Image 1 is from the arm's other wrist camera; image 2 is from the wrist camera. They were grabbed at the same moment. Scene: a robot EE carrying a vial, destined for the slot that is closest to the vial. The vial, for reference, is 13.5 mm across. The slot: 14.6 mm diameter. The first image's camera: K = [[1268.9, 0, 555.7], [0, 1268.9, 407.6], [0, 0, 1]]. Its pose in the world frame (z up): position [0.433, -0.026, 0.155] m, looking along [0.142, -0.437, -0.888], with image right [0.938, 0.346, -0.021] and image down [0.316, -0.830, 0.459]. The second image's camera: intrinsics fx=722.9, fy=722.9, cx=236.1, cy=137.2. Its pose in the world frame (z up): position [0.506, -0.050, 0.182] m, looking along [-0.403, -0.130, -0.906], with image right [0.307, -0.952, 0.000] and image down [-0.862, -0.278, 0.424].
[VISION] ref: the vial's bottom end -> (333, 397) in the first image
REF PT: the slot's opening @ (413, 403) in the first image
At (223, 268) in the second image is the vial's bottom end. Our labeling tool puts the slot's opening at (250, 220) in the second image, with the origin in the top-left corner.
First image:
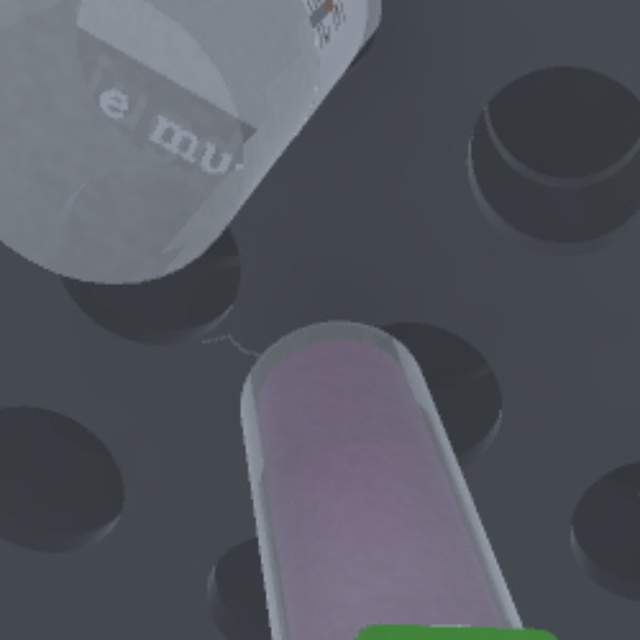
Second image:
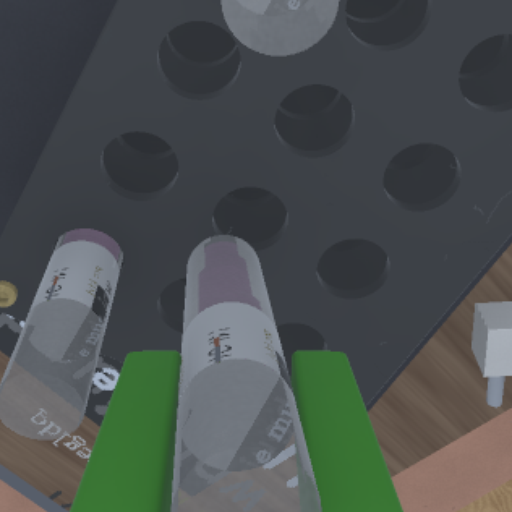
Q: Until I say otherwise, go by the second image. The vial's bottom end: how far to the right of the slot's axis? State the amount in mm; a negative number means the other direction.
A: -5
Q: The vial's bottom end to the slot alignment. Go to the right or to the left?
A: right
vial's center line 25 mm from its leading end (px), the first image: (388, 606)
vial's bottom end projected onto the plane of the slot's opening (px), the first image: (353, 345)
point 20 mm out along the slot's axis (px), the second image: (252, 282)
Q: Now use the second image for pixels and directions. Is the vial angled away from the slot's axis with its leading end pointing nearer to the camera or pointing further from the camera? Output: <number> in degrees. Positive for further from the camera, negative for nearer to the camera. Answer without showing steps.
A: 17
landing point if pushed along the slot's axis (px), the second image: (224, 241)
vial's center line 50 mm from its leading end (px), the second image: (236, 403)
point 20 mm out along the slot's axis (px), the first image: (378, 536)
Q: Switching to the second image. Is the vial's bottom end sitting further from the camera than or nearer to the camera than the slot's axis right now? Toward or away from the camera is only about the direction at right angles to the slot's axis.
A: further
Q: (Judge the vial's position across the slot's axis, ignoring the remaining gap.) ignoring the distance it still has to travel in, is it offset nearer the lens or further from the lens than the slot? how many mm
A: further from the lens, 5 mm
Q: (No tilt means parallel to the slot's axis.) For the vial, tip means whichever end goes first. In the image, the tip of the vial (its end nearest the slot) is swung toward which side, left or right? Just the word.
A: left
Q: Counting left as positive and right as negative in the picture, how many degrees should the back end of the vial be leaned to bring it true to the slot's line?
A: 3°
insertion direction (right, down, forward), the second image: [0.00, -0.42, 0.91]
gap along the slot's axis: 9 mm
